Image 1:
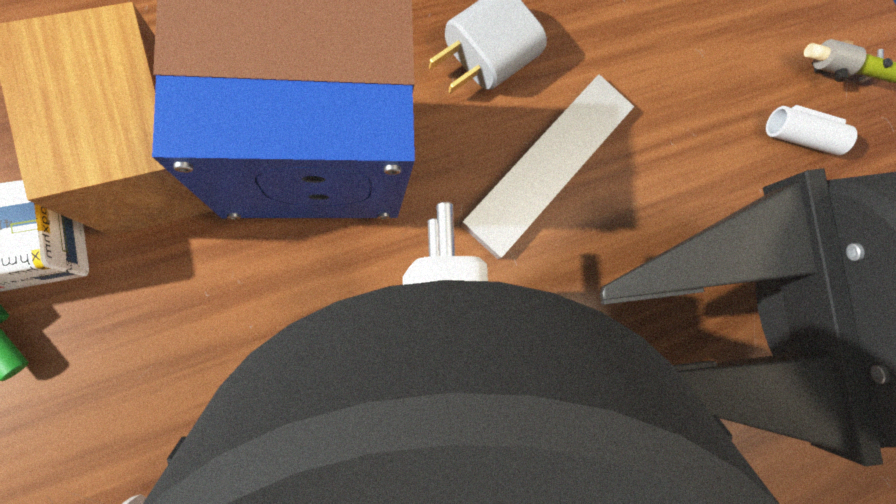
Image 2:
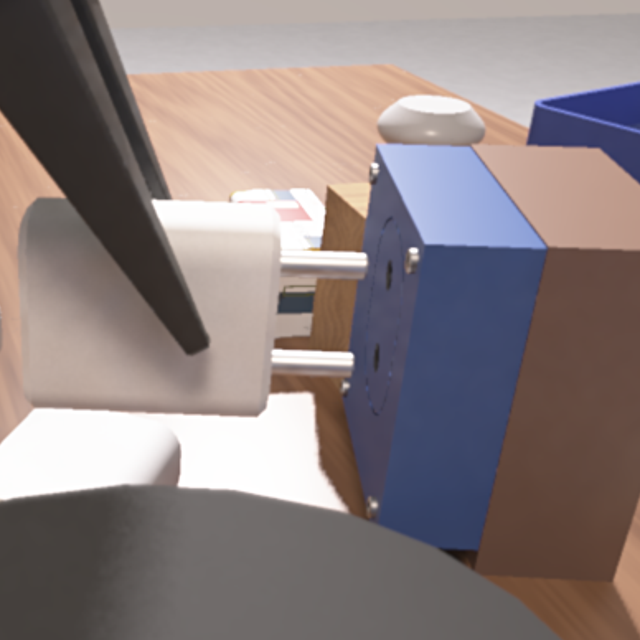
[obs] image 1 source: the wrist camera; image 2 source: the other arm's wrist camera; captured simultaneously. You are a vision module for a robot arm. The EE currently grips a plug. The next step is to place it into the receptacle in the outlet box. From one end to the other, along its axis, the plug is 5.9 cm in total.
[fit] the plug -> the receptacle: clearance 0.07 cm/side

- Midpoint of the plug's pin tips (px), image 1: (439, 212)
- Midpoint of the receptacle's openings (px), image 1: (316, 188)
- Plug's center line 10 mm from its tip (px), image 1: (440, 247)
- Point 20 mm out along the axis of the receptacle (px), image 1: (316, 254)
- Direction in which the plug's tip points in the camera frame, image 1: [-0.04, -0.99, 0.16]
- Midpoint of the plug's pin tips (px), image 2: (359, 317)
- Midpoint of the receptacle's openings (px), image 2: (382, 317)
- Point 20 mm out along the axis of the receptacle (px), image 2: (287, 313)
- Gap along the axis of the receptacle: 11 mm
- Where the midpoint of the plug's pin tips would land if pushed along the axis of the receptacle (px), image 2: (422, 320)
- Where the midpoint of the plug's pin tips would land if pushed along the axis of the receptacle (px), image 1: (438, 174)
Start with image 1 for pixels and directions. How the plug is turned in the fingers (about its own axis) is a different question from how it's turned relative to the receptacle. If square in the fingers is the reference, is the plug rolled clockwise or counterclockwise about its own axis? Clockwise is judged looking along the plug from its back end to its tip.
Clockwise
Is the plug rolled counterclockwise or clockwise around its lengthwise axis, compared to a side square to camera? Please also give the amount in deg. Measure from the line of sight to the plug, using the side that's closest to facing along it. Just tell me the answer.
Clockwise, 9°
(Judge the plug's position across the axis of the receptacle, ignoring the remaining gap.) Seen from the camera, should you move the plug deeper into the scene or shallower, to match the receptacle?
Deeper
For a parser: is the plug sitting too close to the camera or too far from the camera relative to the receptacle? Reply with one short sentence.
It is too close to the camera.
